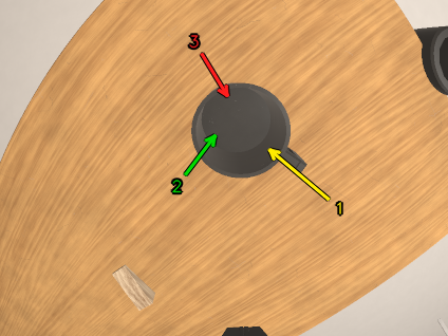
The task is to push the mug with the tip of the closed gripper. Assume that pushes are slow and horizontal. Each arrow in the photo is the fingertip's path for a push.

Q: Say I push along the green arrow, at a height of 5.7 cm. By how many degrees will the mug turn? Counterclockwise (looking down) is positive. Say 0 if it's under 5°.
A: -18
